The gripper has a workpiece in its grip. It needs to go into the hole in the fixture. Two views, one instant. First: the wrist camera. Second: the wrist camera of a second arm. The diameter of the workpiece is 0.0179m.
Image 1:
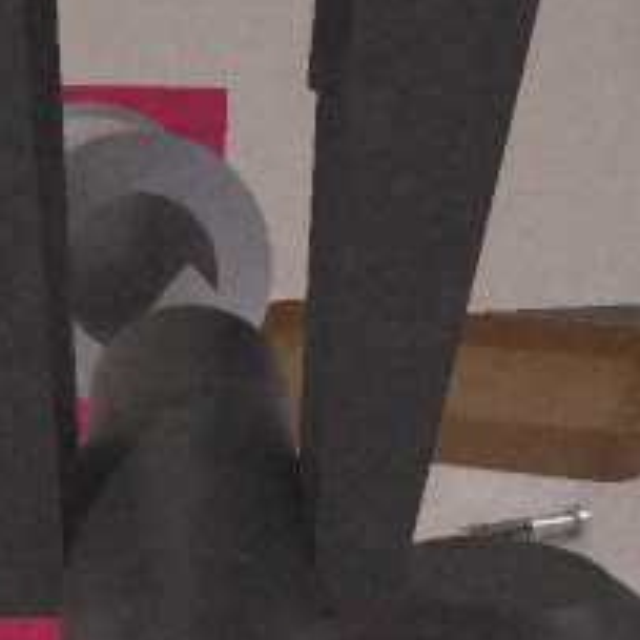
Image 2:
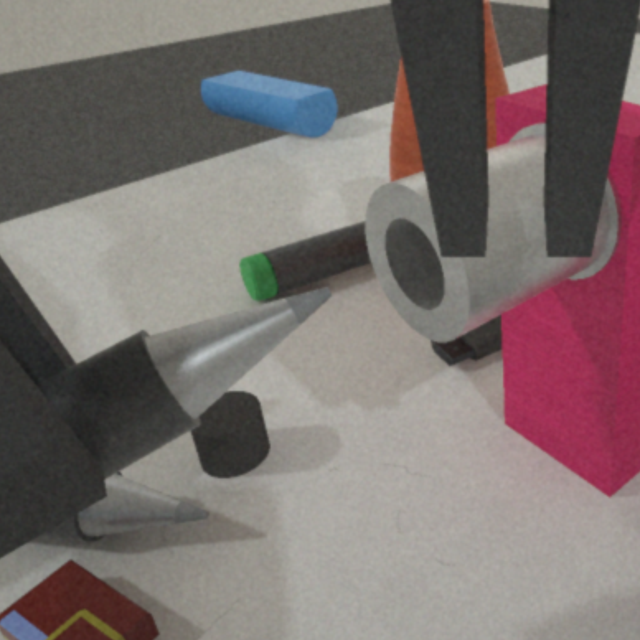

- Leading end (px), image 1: x=189, y=273
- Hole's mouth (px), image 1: x=141, y=275
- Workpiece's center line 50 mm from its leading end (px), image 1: x=189, y=528
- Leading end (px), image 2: x=329, y=291
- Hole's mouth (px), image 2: x=413, y=264
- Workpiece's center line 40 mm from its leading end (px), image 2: x=99, y=417
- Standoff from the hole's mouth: 19 mm
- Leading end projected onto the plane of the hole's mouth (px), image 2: x=417, y=254
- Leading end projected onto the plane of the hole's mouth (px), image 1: x=154, y=250
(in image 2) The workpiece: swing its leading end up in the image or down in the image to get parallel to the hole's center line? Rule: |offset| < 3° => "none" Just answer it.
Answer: Down
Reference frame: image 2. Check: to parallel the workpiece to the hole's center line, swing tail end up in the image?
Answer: Yes
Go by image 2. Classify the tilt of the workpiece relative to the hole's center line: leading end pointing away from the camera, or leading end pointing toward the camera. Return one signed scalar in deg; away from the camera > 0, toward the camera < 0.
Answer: -18
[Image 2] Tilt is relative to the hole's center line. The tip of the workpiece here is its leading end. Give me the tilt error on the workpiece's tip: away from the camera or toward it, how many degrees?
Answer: Toward the camera, 18°
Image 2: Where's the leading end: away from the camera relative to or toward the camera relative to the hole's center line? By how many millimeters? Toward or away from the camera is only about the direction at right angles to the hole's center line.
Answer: Toward, 3 mm
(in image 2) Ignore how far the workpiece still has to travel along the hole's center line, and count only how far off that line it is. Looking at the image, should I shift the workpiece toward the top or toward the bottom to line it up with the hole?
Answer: Shift it toward the bottom of the image.
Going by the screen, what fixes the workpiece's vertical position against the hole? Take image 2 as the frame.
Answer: Bring it lower
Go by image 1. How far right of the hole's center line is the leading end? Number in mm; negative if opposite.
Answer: +2
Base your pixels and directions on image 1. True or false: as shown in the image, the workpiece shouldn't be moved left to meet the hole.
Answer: False
